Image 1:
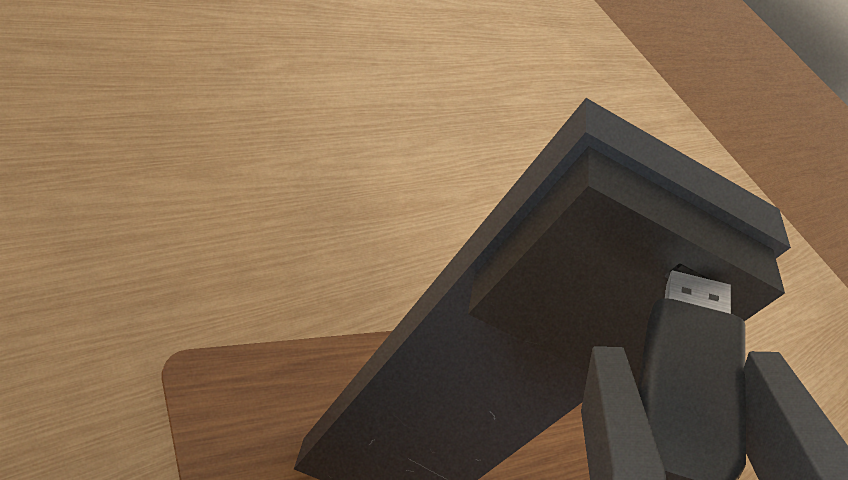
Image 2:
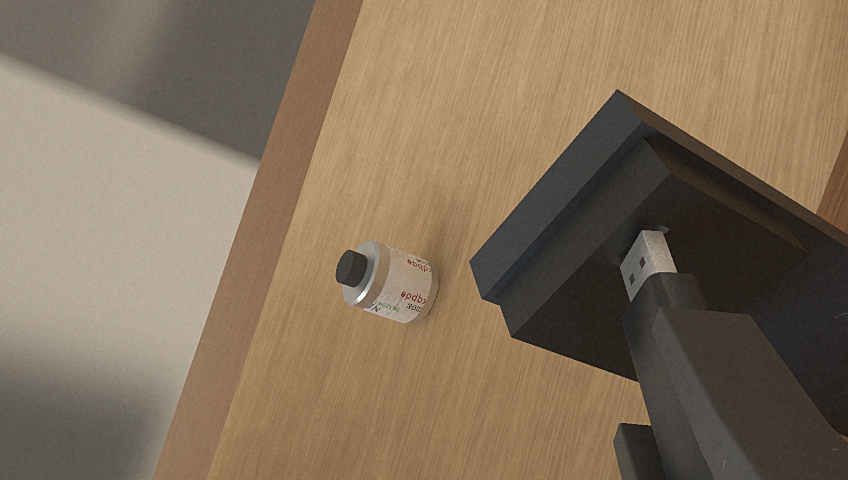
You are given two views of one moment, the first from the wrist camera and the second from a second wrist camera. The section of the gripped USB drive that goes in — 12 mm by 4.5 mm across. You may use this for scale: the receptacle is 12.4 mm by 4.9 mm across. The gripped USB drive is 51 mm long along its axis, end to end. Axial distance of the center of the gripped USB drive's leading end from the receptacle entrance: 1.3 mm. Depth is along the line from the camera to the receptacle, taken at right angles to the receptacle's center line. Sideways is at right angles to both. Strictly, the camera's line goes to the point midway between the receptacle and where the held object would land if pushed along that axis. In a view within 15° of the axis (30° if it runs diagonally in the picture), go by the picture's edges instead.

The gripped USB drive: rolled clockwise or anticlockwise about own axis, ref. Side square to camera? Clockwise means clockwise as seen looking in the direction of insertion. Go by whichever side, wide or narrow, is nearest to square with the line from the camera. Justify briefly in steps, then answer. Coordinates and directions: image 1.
Across its tip, its midline runs from (668, 277) to (728, 292)
Square to the camera, that would run from (667, 282) to (729, 287)
So it's rolled about 12° clockwise
=> clockwise

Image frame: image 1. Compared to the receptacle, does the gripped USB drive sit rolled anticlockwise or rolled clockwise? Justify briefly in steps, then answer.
Across its tip, its midline runs from (668, 277) to (728, 292)
Matched to the receptacle, that would run from (675, 268) to (721, 300)
So it's rolled about 26° anticlockwise
=> anticlockwise

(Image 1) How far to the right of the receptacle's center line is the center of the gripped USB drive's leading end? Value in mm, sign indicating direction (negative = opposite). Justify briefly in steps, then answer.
Tip at (698, 284), receptacle at (695, 282)
Gap along the axis ≈ 1.3 mm
Pushed straight in, it lands at (697, 280)
Its miss has a component of 2.6 px to the right
Scale that way ≈ 5.08 px/mm
Offset = 2.6 / 5.08 = 0.5 mm
=> 0.5

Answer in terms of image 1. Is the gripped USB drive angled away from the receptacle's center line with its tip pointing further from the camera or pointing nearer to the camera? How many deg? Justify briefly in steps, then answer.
Tip at (698, 284)
30 mm back along its center line: (690, 390)
If it were straight, that would be at (716, 406)
The difference has a component of 14.7 px nearer to the camera
At about 3.38 px/mm, that's 14.7 / 3.38 = 4.3 mm
Its tail end leans asin(4.3 / 30) = 8° that way, so its tip points further from the camera
=> further, 8°
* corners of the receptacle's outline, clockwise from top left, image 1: (663, 276), (679, 262), (726, 288), (710, 300)
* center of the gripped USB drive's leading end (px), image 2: (640, 249)
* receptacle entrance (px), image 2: (640, 246)
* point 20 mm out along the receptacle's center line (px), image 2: (683, 316)
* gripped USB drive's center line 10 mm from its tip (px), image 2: (653, 289)
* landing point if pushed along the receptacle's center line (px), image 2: (637, 245)

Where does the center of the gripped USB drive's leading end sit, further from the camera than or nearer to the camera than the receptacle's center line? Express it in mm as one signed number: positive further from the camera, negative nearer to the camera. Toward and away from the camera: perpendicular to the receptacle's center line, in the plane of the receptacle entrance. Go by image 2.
-0.6

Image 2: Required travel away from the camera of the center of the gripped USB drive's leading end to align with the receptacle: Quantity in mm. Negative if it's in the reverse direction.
0.6
